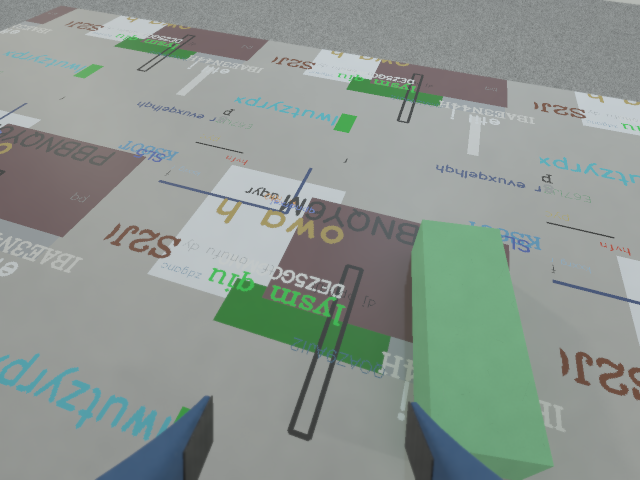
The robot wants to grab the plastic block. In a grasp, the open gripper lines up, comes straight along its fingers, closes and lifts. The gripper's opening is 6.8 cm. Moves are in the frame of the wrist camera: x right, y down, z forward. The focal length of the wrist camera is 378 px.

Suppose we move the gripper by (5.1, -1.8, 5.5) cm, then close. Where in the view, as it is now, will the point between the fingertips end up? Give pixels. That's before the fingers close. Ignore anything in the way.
(415, 332)

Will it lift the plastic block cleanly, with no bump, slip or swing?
No

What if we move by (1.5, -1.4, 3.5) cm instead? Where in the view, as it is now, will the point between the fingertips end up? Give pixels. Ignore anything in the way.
(346, 352)

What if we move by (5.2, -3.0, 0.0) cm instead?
(456, 336)

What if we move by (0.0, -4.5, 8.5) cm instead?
(313, 272)

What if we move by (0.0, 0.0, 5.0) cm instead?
(312, 372)

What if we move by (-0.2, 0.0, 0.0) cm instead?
(304, 421)

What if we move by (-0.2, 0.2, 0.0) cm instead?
(304, 425)
